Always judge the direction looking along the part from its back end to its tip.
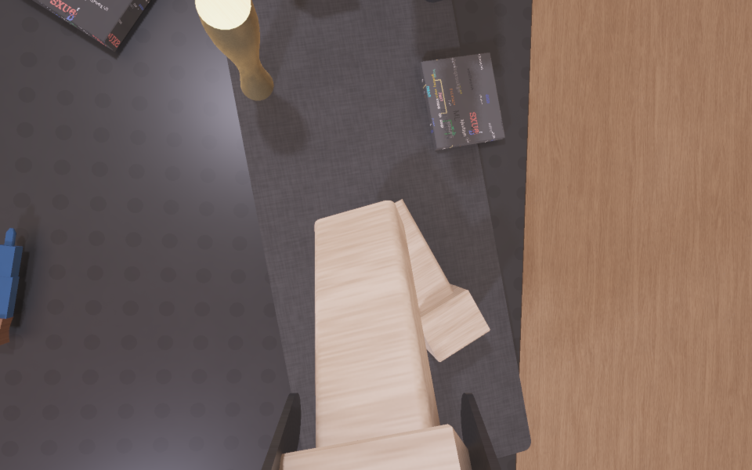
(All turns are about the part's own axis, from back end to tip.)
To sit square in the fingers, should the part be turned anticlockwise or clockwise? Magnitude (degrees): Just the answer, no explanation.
17 deg clockwise
